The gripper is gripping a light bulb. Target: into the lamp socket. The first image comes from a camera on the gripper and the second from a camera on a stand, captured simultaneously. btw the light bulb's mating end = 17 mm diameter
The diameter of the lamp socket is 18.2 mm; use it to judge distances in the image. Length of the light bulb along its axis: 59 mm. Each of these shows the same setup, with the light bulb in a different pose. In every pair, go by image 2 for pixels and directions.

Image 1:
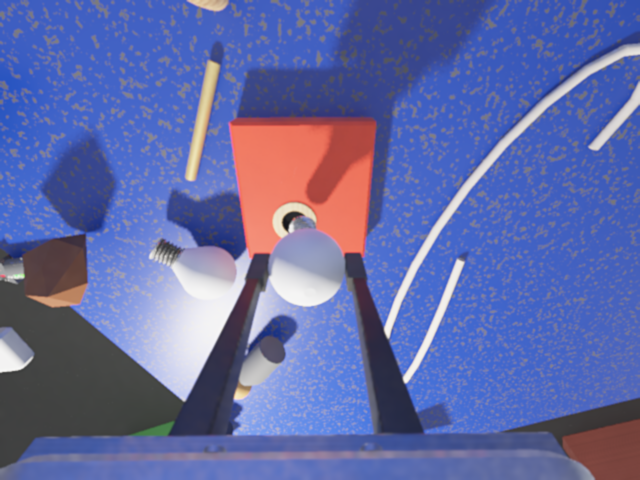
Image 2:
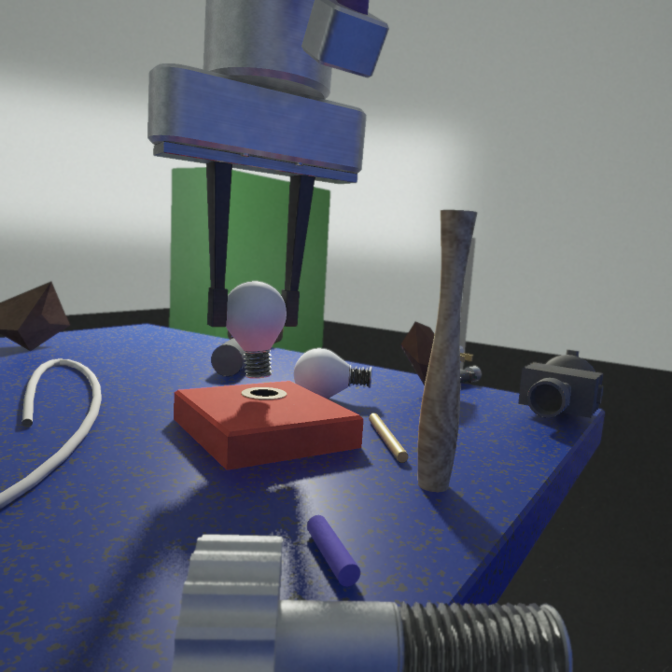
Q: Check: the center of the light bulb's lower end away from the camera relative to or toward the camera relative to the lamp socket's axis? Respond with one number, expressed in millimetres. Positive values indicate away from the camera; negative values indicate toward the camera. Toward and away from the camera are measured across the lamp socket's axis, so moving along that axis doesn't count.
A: -5.4

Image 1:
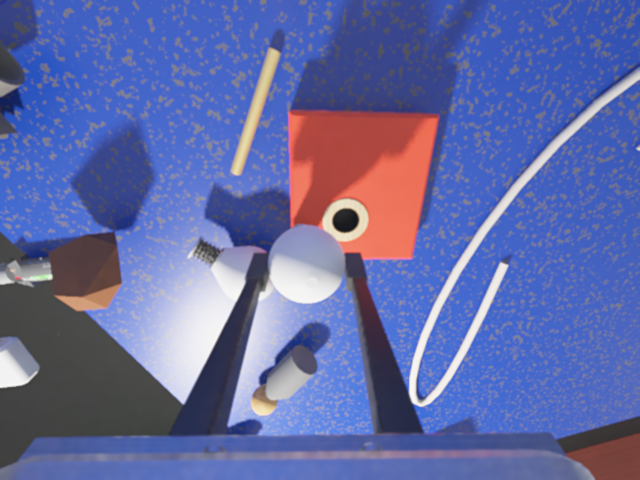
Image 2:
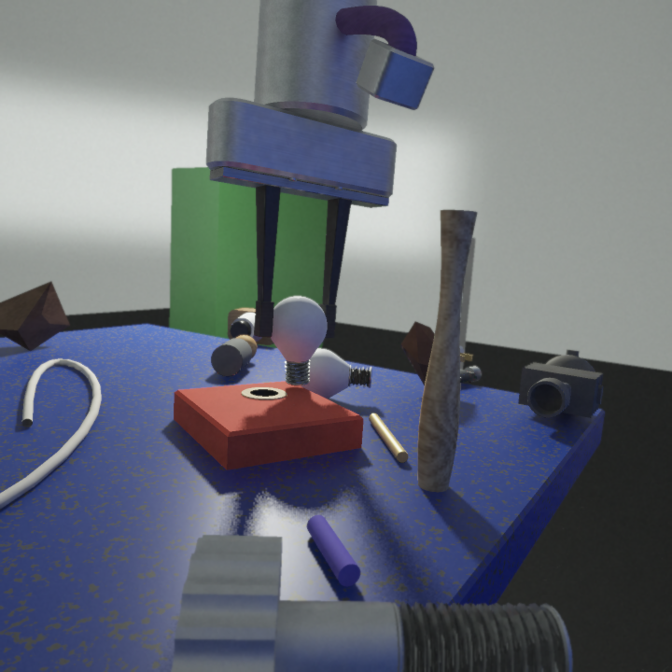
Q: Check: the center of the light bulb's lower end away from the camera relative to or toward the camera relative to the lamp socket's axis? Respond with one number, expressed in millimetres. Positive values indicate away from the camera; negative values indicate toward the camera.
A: +21.3
